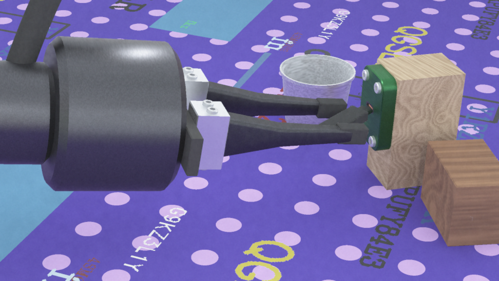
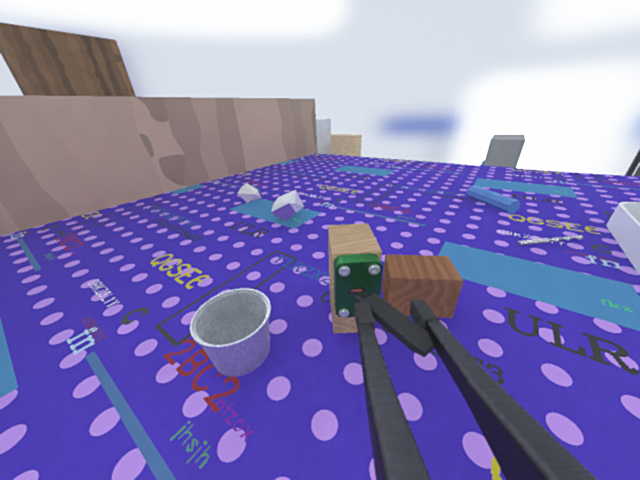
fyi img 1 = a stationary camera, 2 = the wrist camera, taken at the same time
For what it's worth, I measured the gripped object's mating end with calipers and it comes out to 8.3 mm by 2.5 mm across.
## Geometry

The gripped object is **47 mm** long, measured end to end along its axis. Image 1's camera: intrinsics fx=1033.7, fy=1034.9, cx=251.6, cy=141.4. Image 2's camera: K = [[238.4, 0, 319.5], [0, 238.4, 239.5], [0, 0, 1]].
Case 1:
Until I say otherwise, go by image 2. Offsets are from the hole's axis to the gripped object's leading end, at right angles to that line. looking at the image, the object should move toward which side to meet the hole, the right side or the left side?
the left side

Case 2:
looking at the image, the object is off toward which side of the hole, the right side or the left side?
the right side

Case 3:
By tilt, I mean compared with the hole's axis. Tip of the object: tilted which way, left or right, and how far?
32° to the left

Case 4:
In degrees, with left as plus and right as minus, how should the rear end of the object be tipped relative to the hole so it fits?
+32°
